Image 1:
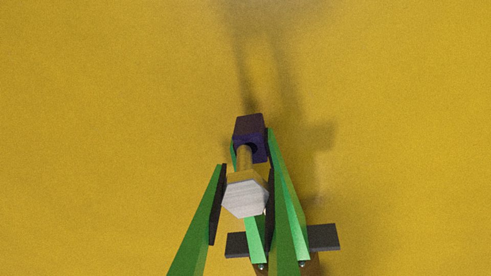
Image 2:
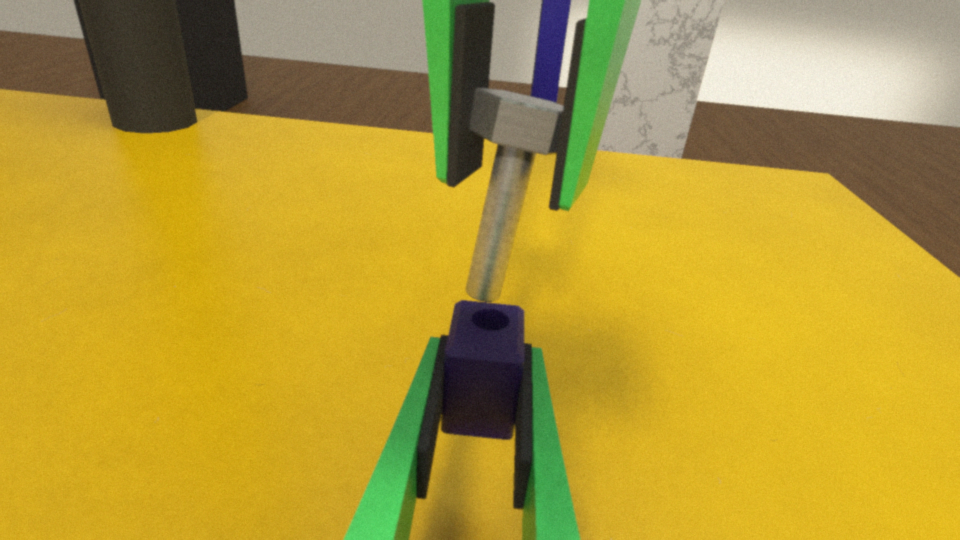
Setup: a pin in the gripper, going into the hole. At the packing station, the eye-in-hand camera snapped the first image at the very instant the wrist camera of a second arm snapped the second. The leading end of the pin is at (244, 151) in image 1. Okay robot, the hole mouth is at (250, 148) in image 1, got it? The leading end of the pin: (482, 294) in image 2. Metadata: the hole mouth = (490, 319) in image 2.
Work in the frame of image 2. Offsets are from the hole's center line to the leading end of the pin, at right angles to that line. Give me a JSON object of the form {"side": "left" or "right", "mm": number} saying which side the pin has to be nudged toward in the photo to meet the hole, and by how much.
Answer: {"side": "right", "mm": 2.6}
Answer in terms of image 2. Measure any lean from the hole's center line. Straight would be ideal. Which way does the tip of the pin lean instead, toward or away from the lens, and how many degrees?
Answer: Toward the lens, 7°
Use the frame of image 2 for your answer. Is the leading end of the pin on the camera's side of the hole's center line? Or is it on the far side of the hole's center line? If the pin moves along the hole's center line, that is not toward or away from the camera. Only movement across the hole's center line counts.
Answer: far side
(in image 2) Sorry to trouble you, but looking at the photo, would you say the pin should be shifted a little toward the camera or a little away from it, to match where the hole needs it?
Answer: toward
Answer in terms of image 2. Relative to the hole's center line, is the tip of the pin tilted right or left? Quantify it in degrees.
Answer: left, 7°
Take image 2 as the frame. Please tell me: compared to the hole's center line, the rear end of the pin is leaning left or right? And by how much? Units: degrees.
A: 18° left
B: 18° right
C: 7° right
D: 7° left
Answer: C
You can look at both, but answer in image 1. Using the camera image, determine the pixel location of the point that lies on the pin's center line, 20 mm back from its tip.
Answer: (244, 168)
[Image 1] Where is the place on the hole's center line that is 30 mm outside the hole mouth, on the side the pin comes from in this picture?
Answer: (246, 182)
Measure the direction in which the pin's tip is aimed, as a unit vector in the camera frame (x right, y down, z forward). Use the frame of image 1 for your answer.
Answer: [-0.03, -0.43, 0.90]
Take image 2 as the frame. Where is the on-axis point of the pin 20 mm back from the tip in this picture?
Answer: (500, 217)
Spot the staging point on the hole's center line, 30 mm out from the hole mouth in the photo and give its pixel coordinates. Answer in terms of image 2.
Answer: (502, 205)
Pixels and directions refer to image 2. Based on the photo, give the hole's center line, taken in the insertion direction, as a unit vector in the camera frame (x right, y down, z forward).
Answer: [-0.08, 0.86, 0.50]
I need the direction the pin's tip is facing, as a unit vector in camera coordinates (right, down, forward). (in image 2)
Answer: [-0.22, 0.90, 0.38]
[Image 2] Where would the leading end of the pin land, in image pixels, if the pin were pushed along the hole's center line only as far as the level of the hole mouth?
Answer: (480, 312)
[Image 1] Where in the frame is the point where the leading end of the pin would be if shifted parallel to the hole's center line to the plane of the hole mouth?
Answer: (244, 145)
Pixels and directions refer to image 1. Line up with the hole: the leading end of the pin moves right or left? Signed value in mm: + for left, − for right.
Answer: -3.3
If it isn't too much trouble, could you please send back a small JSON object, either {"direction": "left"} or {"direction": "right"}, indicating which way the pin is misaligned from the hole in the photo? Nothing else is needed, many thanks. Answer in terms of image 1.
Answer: {"direction": "left"}
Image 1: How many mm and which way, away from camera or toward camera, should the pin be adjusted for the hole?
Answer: 1.5 mm away from the camera.
